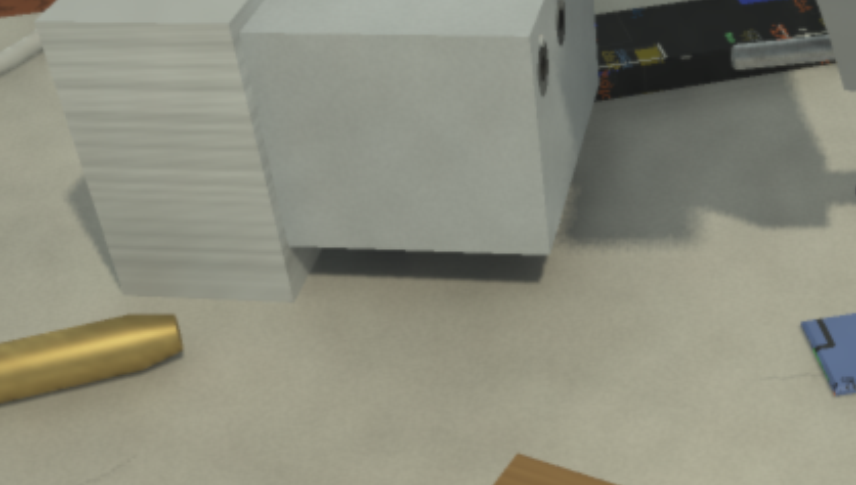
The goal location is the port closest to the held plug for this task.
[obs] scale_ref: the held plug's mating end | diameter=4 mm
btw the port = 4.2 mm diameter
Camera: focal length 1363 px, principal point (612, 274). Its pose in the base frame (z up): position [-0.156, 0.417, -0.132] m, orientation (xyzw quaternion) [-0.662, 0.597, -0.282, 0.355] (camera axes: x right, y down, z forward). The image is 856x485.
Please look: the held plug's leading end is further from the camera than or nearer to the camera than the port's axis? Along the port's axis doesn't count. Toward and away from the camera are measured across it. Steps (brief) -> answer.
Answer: Tip at (731, 57), port at (543, 68)
Gap along the axis ≈ 30.2 mm
Pushed straight in, it lands at (546, 54)
Its miss has a component of 3.2 px further from the camera
Scale that way ≈ 1.15 px/mm
Offset = 3.2 / 1.15 = 2.8 mm
So: further
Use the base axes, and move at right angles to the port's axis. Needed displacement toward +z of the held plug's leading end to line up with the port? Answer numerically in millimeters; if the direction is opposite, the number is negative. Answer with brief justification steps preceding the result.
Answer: Move toward the bottom of the picture ≈ 2.2 mm, along [-0.46, 0.00, -0.89]
Move further from the camera ≈ -2.7 mm, along [0.89, 0.00, -0.46]
z: 2.2 × -0.89 + -2.7 × -0.46 = -0.7 mm
So: -0.7
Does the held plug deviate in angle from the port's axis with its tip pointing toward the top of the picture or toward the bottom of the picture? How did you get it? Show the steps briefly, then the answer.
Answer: Tip at (731, 57)
10 mm back along its center line: (794, 51)
If it were straight, that would be at (794, 58)
The difference has a component of 7.5 px toward the top of the picture
At about 6.37 px/mm, that's 7.5 / 6.37 = 1.2 mm
Its back end leans asin(1.2 / 10) = 7° that way, so its tip points toward the bottom of the picture
So: down
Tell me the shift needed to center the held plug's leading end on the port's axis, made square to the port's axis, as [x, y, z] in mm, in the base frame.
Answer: [-3.4, 0.0, -0.7]
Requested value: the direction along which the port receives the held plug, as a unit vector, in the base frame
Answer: [0.00, 1.00, 0.00]
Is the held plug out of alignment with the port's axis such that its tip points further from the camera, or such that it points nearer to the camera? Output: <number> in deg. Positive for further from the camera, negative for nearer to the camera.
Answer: 1
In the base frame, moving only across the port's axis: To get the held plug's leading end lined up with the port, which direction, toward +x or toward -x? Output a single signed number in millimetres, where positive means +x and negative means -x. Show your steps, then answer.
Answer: Move toward the bottom of the picture ≈ 2.2 mm, along [-0.46, 0.00, -0.89]
Move further from the camera ≈ -2.7 mm, along [0.89, 0.00, -0.46]
x: 2.2 × -0.46 + -2.7 × 0.89 = -3.4 mm
So: -3.4
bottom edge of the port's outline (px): (542, 81)
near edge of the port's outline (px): (540, 68)
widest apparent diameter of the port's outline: 26 px
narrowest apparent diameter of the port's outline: 5 px
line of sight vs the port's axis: 79°
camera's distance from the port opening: 22.3 cm
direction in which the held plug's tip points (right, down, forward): [-0.98, 0.08, 0.17]
